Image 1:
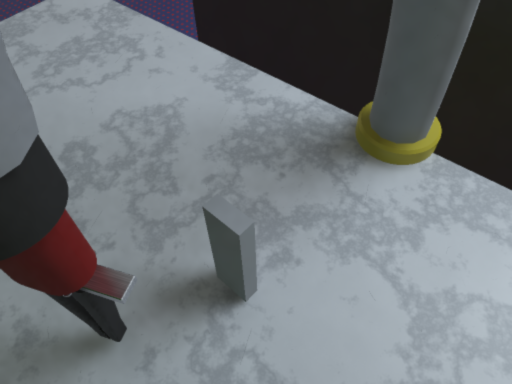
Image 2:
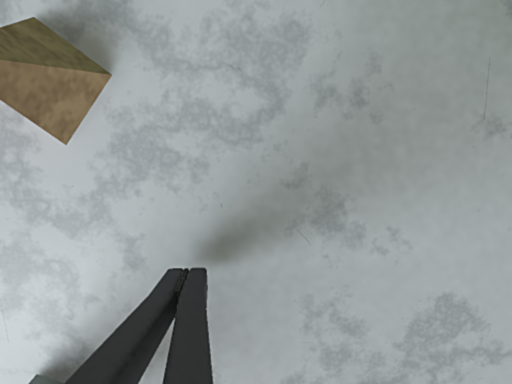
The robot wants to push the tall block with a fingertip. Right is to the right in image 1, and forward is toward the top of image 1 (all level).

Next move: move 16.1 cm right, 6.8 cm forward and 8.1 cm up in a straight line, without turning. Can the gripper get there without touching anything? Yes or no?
No
